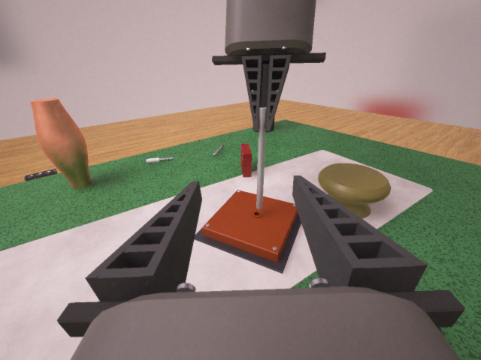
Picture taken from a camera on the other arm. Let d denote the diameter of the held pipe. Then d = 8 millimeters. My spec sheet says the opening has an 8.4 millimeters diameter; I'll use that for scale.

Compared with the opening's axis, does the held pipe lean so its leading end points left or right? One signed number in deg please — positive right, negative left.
0
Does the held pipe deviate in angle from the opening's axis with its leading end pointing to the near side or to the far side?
Near side
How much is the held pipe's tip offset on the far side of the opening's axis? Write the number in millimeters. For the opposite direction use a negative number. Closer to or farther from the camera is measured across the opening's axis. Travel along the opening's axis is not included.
-1
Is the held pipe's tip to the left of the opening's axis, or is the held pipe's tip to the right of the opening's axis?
Right
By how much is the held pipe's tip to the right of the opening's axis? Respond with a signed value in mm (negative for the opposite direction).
3
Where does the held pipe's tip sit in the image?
[259, 207]
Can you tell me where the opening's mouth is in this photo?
[257, 213]
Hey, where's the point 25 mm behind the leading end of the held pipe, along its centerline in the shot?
[260, 190]
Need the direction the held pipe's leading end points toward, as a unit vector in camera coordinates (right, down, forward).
[0.02, 0.89, 0.46]
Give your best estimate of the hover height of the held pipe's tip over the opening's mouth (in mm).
11
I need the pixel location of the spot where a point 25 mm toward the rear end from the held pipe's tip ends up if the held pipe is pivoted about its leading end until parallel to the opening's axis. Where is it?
[259, 191]
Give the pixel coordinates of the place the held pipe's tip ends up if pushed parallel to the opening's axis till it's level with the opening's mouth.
[259, 214]
